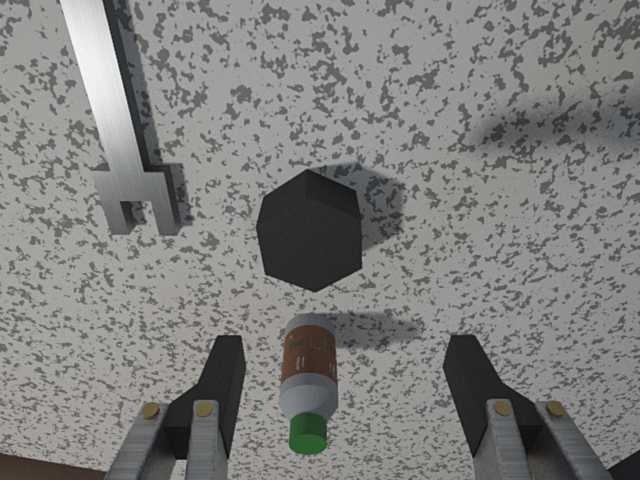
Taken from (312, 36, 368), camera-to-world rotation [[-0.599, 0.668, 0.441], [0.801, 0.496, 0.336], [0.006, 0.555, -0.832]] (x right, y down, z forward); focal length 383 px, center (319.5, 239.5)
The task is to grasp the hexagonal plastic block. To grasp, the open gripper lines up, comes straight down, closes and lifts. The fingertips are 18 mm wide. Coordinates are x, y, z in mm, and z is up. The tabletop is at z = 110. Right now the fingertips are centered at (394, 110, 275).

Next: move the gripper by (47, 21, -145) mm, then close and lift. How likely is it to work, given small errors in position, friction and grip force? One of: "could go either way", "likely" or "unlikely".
could go either way

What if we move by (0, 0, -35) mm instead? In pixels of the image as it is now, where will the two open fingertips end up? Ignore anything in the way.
(256, 288) and (424, 288)

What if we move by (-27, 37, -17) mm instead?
(364, 318) and (546, 317)
